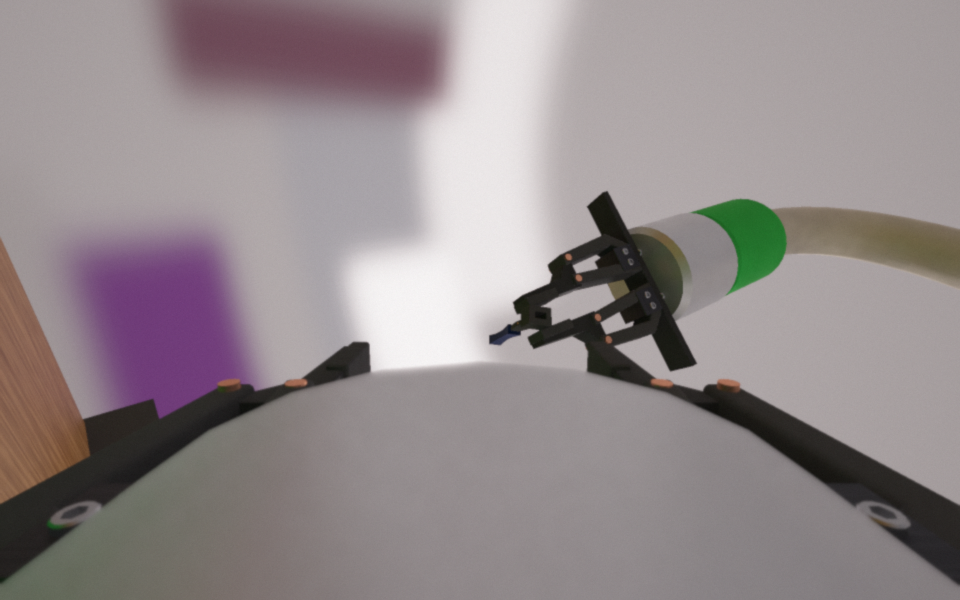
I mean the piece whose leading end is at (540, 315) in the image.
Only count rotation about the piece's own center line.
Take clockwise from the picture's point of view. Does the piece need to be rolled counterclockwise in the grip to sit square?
Yes

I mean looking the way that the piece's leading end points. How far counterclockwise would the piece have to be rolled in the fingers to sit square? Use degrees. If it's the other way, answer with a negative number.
-26.0

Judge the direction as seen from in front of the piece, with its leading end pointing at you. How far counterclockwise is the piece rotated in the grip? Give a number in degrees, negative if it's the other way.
-26.0

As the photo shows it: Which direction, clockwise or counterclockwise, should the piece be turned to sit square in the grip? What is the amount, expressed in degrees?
26.0° counterclockwise
